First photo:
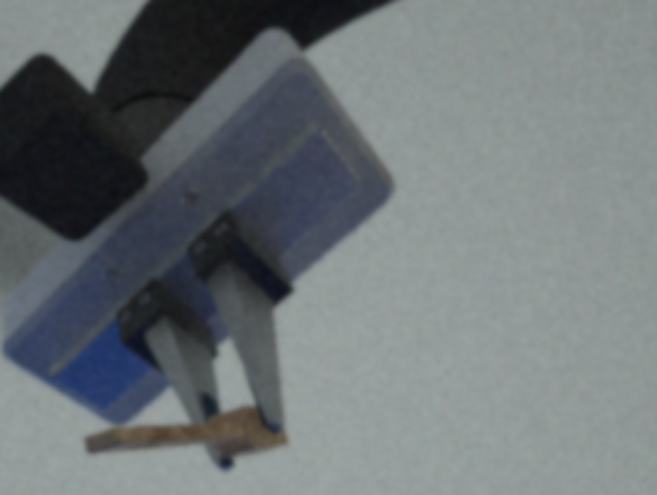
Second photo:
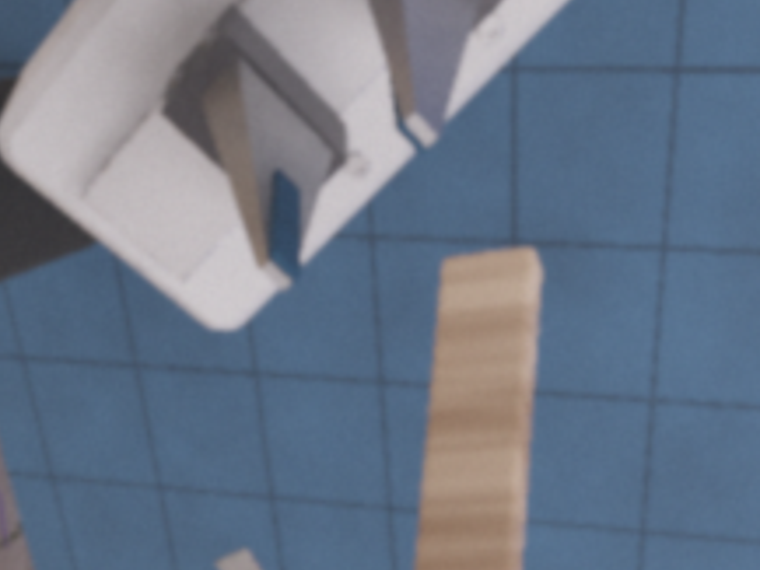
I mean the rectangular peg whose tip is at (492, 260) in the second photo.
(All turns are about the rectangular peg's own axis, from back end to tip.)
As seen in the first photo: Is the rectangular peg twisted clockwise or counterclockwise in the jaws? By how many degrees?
19° clockwise

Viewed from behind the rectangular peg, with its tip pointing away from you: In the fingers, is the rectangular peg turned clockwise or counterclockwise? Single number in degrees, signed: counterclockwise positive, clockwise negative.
19

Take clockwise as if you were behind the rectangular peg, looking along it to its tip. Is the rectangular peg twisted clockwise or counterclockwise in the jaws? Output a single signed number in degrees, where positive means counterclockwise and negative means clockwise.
19

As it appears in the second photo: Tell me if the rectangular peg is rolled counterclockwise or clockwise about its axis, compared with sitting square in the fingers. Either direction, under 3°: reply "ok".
Counterclockwise
